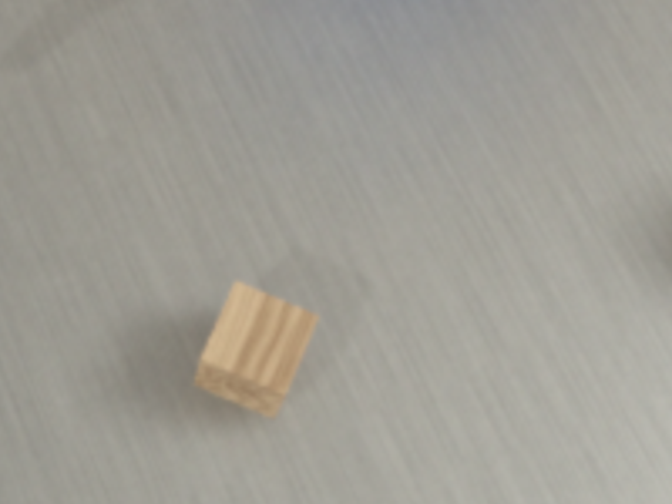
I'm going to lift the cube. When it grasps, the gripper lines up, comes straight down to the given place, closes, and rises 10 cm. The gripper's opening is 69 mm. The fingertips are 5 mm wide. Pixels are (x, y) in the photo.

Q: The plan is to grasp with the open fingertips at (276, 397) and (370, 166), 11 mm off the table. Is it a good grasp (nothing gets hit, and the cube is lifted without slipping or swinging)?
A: No.
